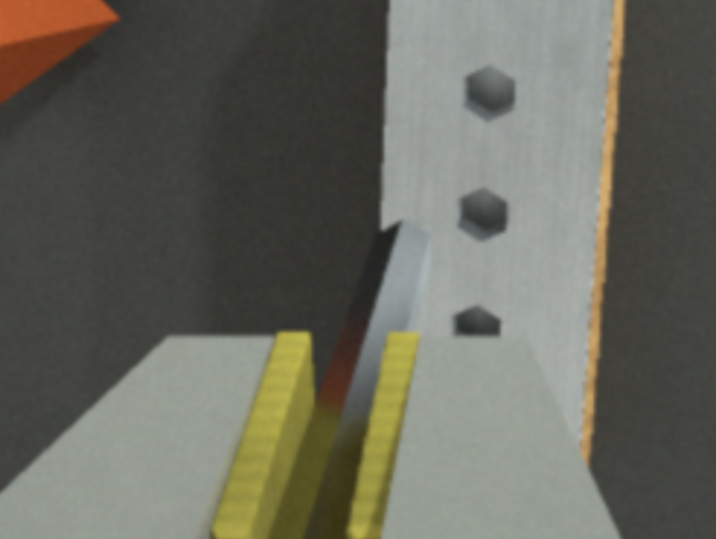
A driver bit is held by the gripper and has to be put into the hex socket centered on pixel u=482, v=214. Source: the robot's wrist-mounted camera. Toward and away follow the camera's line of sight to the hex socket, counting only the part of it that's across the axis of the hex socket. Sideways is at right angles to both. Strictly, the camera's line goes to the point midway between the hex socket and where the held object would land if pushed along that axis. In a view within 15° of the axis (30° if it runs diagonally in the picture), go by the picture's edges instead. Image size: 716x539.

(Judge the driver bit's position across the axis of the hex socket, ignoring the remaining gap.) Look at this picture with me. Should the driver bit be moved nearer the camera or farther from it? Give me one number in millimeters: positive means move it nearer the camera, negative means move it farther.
-4 mm
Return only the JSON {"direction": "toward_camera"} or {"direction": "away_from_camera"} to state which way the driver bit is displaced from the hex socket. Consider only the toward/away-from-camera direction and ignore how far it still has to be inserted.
{"direction": "toward_camera"}
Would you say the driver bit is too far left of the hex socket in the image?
Yes
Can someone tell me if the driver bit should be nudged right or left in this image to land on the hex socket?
It should be nudged right.
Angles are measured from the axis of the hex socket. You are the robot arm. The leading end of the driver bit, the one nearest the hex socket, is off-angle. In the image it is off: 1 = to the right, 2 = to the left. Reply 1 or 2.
2
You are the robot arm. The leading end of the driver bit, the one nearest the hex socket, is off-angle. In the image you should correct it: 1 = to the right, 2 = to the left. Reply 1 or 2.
1
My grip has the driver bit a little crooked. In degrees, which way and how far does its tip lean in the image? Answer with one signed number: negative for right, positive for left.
3.6°
